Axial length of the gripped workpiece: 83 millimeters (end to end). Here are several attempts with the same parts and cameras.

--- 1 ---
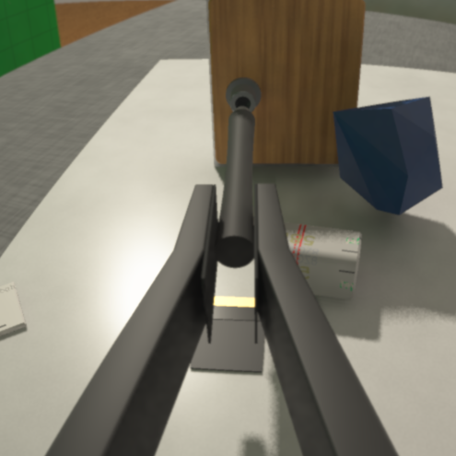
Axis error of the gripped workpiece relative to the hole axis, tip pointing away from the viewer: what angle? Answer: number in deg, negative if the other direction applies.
0
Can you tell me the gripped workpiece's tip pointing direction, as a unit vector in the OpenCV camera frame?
[0.00, -0.61, 0.79]

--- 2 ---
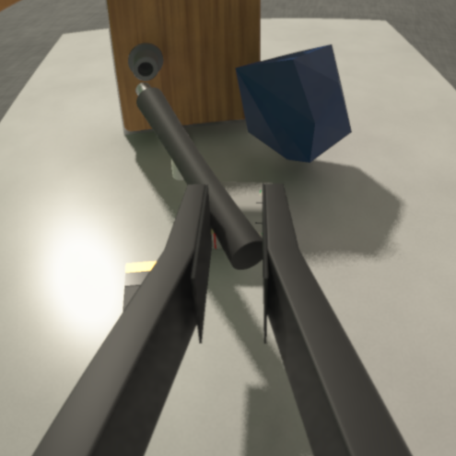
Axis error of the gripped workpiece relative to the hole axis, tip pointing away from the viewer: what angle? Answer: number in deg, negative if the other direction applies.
-5
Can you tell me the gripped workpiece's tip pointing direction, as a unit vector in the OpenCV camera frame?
[-0.45, -0.68, 0.57]

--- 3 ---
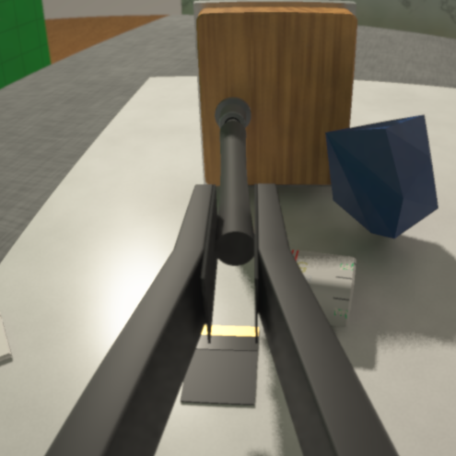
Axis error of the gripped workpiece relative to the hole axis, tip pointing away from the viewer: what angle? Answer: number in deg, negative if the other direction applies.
3
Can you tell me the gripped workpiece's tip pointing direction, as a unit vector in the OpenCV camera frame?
[-0.04, -0.55, 0.83]
